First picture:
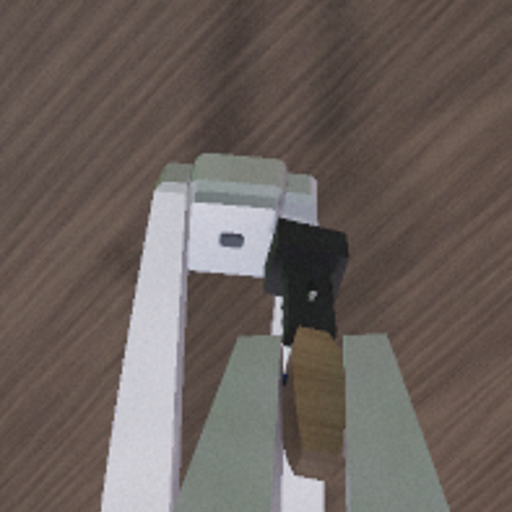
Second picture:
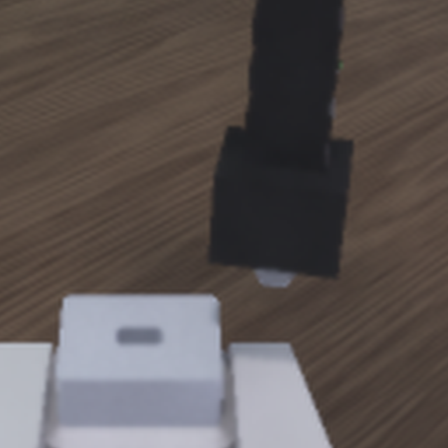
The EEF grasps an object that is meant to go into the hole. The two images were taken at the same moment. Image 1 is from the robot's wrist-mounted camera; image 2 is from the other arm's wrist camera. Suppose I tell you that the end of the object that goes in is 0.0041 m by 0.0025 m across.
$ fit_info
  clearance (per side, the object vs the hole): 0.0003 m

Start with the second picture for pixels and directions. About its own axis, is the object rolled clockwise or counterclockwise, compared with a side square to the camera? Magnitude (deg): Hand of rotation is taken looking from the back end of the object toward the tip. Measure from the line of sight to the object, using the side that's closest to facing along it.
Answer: Hard to tell from this view: somewhere between 20° clockwise and 14° counterclockwise. I'd look again from closer, or from another side.
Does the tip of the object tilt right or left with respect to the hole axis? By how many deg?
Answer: 2° left
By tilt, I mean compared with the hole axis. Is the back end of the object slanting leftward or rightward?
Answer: It slants rightward.
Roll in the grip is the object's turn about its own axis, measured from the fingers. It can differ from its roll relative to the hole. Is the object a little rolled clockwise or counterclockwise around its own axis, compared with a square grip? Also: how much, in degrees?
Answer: Unclear from this view: somewhere between 33° clockwise and 2° clockwise. A closer look or another angle would help.
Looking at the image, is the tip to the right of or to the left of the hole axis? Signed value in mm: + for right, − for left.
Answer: 13
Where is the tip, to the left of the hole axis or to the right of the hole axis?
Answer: Right
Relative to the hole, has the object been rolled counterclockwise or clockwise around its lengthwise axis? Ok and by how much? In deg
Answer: Hard to tell from this view: somewhere between 22° clockwise and 9° counterclockwise. I'd look again from closer, or from another side.
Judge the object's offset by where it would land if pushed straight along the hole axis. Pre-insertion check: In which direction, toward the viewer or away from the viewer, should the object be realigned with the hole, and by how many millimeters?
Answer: Toward the viewer, 4 mm
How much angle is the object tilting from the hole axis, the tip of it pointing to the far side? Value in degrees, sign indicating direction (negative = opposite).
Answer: 1
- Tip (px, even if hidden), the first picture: (304, 238)
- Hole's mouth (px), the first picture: (231, 240)
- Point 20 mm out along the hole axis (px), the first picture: (223, 290)
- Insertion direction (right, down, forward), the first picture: [-0.01, -0.50, 0.87]
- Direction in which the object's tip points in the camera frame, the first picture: [-0.04, -0.52, 0.86]
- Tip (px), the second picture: (274, 281)
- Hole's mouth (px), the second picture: (139, 336)
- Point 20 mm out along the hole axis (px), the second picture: (137, 159)
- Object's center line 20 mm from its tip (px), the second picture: (290, 105)
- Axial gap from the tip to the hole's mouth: 4 mm
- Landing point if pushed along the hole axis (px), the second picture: (272, 314)
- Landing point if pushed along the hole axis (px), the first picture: (304, 228)
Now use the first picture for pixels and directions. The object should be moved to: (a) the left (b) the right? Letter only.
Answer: a
